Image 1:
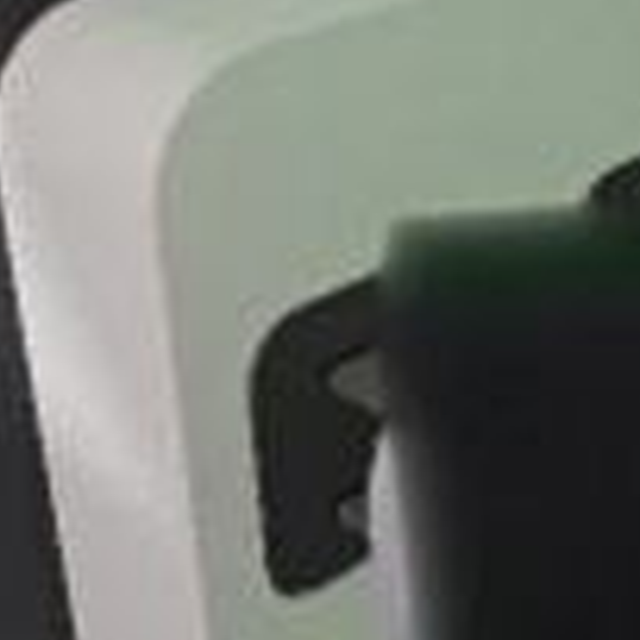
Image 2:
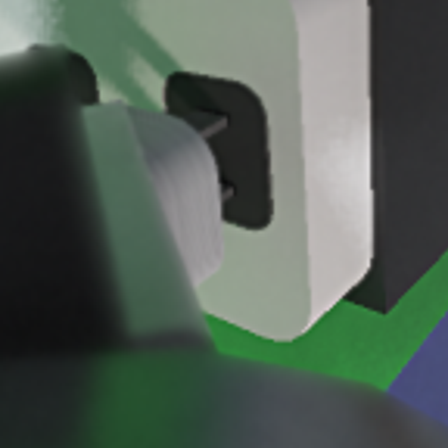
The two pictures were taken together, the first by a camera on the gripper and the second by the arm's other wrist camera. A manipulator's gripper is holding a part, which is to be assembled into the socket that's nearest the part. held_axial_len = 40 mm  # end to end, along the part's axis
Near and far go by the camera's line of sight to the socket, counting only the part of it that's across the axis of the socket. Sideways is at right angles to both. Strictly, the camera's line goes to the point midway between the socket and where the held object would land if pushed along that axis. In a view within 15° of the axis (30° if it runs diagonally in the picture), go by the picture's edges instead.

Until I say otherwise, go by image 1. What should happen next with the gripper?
It's lined up and straight, so guide it straight in.

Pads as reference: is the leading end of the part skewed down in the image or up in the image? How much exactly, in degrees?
Hard to tell from this view: probably between 32 degrees up and 9 degrees down. A closer look or another angle would help.
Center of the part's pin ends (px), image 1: x=360, y=431
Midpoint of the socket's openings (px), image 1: x=360, y=429
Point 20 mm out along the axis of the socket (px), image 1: x=538, y=519
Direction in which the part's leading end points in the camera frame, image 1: [-0.76, -0.29, 0.58]
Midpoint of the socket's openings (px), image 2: x=215, y=151
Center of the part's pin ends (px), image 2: x=216, y=151
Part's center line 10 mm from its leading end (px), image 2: x=177, y=175
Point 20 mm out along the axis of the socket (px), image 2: x=136, y=200
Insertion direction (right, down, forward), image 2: [0.70, -0.33, 0.63]
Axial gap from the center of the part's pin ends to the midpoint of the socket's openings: 0.2 mm
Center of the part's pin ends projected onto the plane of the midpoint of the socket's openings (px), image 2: x=216, y=151
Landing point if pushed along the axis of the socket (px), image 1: x=358, y=430
